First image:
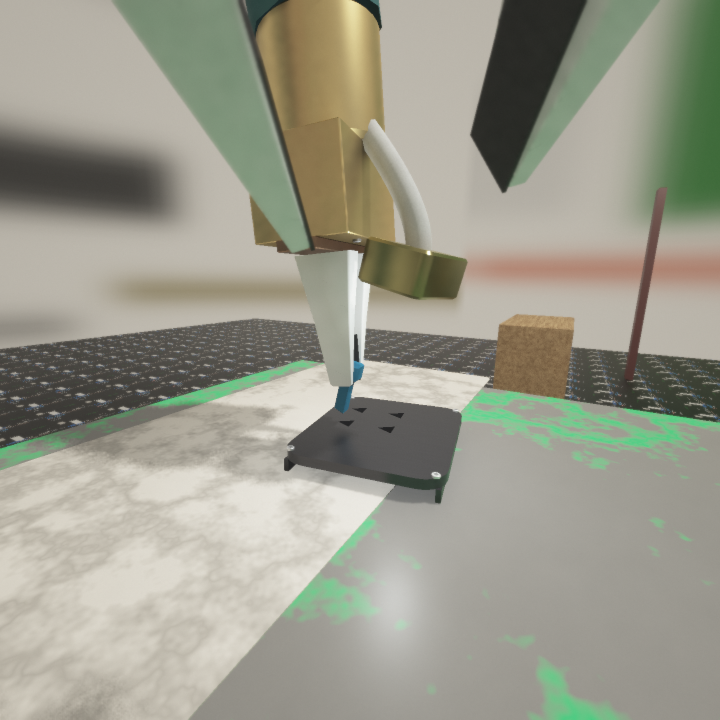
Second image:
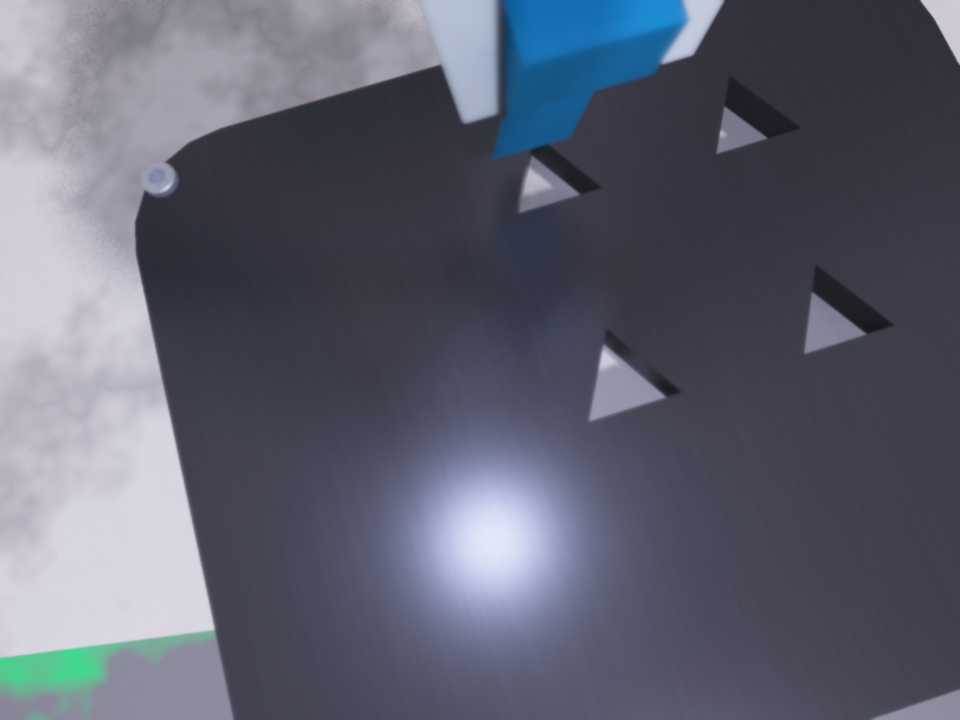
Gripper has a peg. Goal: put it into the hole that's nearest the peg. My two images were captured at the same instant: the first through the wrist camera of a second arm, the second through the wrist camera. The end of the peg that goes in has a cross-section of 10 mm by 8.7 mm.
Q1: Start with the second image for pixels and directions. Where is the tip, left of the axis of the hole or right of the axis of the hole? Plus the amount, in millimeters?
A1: Left, 4 mm

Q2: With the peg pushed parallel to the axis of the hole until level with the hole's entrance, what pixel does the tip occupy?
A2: (520, 167)

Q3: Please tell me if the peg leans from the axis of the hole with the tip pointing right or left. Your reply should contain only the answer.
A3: Left

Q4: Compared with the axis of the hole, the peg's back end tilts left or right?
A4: Right

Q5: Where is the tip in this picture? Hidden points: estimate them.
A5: (523, 127)

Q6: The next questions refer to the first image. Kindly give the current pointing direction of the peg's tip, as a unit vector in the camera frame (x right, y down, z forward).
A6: [-0.21, 0.94, 0.25]

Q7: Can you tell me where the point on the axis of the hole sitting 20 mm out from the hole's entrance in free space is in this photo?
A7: (347, 395)

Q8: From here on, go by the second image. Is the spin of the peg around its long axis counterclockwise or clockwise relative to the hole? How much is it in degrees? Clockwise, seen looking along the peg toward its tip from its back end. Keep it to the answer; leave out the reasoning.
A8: 0°

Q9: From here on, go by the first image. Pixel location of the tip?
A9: (341, 410)

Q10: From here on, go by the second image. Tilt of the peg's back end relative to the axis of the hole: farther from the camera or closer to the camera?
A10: Closer

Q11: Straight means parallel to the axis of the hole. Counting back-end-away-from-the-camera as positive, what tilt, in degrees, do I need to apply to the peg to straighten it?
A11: 10 degrees

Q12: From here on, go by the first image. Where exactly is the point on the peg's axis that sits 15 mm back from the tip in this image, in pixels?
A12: (346, 390)

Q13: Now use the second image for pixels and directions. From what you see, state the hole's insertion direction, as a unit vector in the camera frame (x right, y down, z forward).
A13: [0.03, 0.24, 0.97]

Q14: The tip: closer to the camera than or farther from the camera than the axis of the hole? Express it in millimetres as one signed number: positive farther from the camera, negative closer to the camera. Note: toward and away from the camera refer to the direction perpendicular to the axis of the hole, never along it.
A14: +1

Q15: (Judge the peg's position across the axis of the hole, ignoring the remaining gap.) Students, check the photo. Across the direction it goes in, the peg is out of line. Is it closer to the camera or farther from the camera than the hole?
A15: Farther

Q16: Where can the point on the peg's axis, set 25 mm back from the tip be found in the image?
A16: (559, 22)

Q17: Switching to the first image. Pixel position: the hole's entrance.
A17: (347, 422)

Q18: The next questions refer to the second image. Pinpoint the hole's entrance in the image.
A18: (550, 177)

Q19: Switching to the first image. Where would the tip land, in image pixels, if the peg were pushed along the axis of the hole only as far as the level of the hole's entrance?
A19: (341, 423)

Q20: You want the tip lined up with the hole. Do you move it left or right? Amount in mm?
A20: Right, 4 mm

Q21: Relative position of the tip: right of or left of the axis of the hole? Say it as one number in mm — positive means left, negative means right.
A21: +4

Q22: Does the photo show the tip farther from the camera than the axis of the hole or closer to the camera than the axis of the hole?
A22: Closer

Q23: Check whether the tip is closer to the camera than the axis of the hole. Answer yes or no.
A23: Yes
